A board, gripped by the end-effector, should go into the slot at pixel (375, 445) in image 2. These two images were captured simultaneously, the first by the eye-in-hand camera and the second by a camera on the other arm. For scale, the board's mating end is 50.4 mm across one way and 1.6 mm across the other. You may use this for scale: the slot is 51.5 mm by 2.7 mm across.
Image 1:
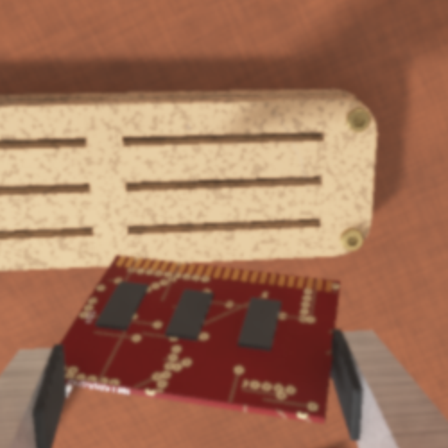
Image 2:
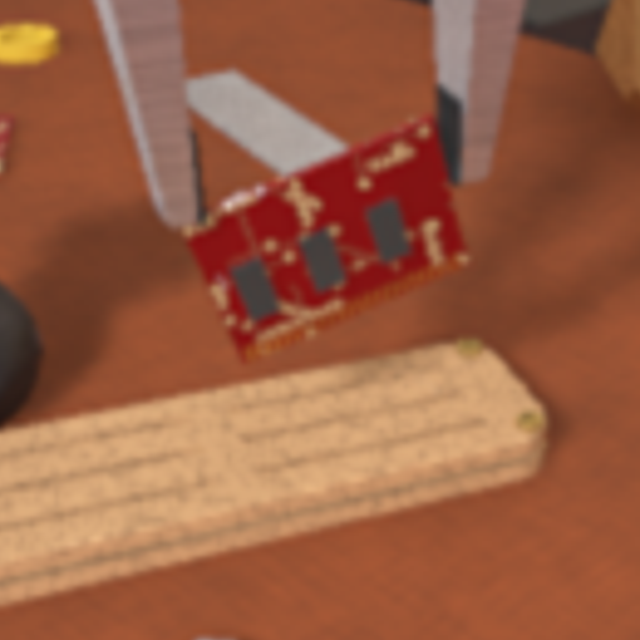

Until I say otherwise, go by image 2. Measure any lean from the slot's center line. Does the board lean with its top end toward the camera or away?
toward
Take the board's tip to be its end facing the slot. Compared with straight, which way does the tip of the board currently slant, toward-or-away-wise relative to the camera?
Away from the camera
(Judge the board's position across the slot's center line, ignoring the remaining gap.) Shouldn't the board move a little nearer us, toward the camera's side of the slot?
Yes
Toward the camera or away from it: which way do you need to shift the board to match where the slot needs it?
Toward
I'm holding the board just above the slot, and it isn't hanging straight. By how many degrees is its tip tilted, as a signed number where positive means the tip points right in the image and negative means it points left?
12.9°
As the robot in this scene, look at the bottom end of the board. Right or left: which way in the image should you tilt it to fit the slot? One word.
left
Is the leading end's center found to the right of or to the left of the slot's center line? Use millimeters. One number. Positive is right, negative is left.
-2.8
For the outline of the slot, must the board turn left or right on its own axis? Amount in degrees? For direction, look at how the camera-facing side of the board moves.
0.0°
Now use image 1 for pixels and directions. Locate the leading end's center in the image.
(225, 269)
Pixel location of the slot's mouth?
(225, 226)
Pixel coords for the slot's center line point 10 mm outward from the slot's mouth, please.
(227, 244)
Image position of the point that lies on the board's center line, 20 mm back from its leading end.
(201, 334)
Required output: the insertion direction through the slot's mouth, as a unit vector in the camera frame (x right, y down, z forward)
[-0.10, -0.29, 0.95]
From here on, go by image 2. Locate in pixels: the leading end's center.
(357, 312)
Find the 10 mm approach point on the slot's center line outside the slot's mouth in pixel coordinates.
(374, 406)
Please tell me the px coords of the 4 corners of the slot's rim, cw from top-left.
(257, 467), (482, 417), (487, 423), (260, 474)
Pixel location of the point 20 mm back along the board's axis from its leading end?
(330, 235)
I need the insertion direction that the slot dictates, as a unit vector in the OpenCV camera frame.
[-0.02, 0.80, 0.60]
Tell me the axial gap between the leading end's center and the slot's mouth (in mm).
30.1
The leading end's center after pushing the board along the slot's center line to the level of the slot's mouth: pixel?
(362, 435)
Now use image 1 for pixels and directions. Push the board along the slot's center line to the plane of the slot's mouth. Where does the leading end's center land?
(219, 211)
